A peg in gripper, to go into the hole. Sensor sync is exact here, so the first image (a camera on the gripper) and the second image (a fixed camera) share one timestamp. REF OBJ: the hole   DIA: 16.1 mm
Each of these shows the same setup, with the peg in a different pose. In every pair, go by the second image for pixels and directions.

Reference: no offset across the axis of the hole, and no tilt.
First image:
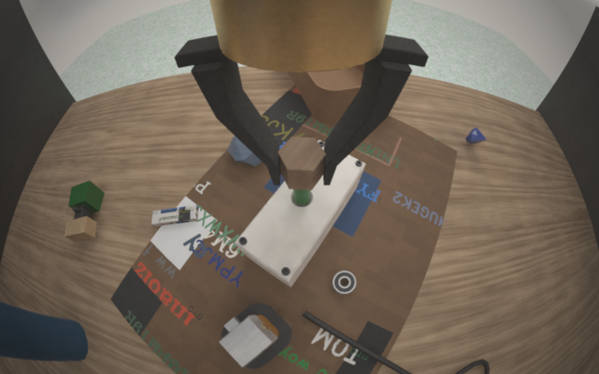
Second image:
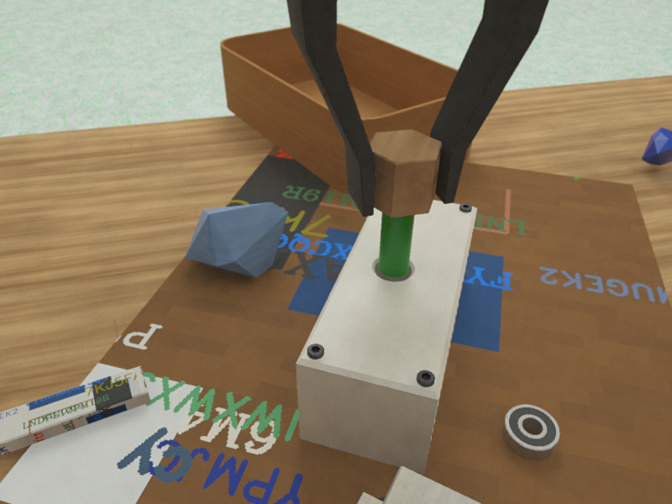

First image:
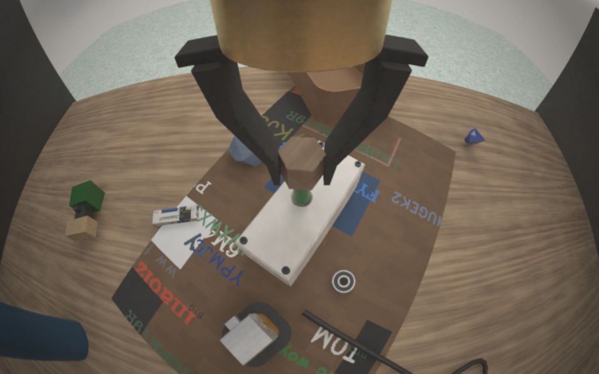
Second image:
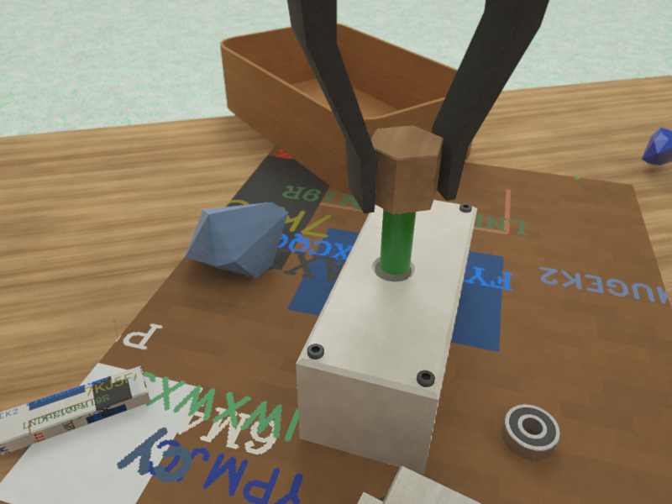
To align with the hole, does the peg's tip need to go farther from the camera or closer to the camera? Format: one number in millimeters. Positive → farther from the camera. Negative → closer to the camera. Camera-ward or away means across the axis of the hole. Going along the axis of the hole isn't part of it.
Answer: 0.9
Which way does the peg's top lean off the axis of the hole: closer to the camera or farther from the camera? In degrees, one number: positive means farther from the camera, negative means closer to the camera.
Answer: 0

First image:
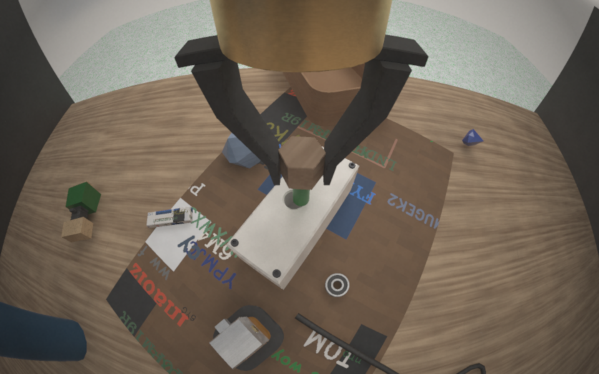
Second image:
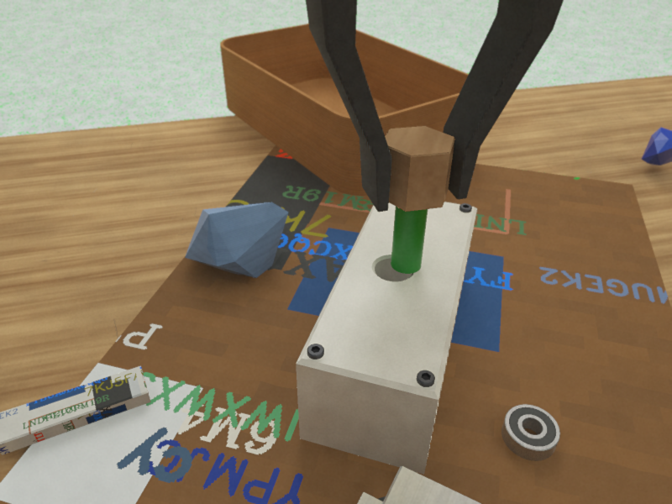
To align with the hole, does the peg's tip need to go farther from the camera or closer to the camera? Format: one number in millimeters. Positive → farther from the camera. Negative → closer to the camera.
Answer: -2.6
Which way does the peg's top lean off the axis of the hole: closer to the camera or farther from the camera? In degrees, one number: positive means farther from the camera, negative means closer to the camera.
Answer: 2
